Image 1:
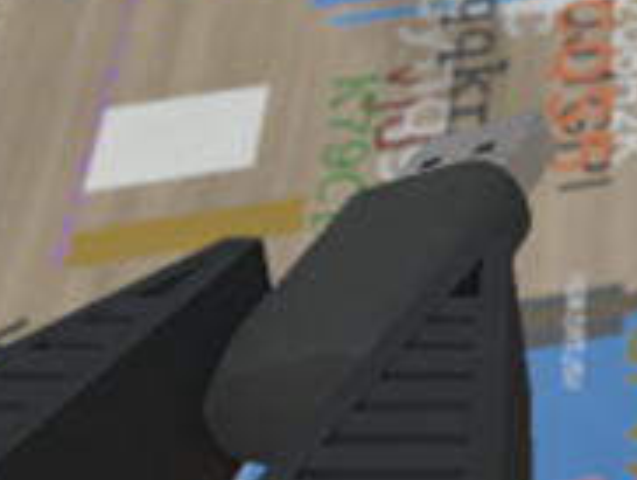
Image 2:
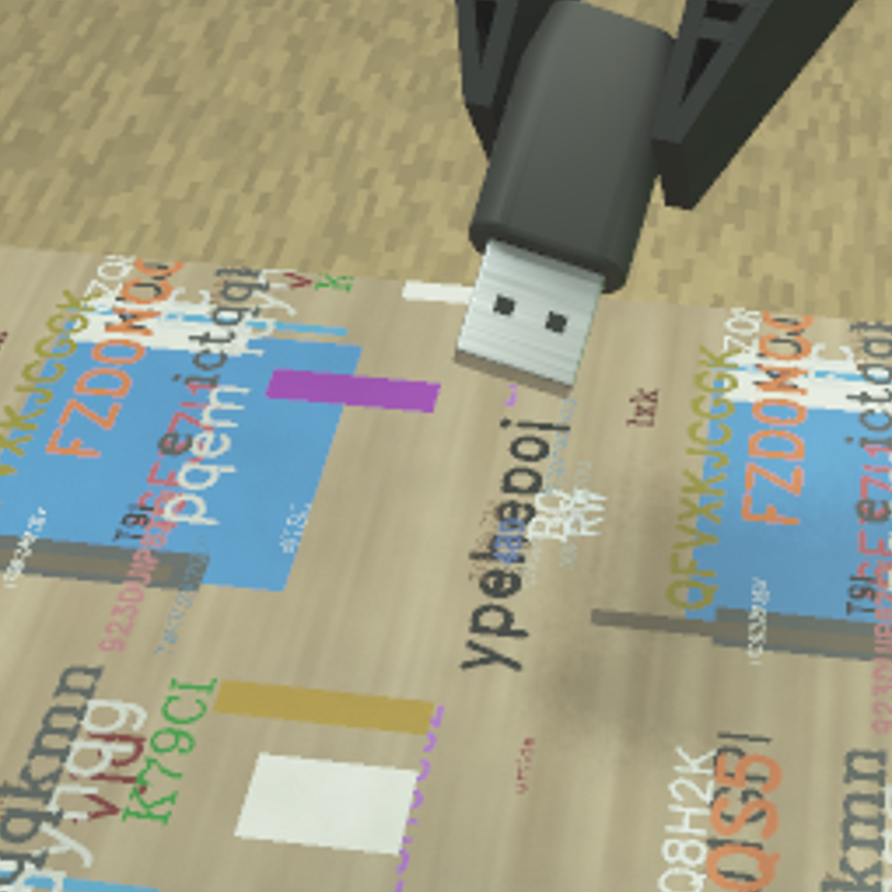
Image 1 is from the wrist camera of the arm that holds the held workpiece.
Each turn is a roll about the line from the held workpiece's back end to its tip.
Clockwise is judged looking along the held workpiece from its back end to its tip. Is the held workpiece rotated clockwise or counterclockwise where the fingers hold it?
Counterclockwise
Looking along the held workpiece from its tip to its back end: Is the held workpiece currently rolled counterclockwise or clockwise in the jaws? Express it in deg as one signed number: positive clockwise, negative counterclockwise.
17
